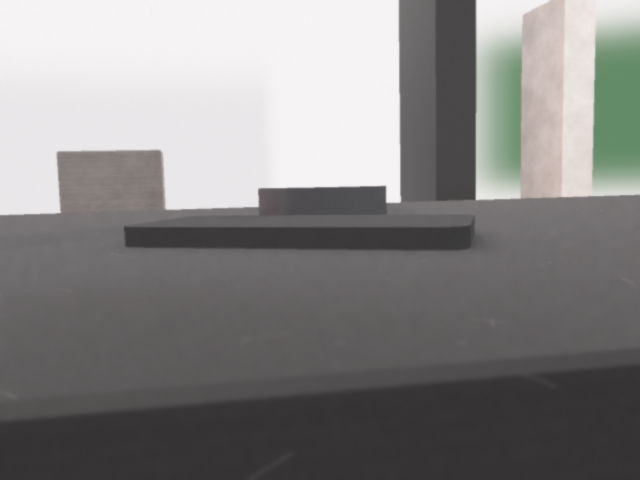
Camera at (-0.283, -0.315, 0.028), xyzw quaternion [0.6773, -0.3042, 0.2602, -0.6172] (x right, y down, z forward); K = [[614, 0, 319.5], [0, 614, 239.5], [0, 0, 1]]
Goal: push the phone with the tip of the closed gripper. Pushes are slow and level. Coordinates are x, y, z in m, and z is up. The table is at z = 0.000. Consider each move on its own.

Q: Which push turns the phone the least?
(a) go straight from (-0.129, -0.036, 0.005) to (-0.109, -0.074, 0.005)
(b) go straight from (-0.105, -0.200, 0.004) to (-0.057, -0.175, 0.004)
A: (a)
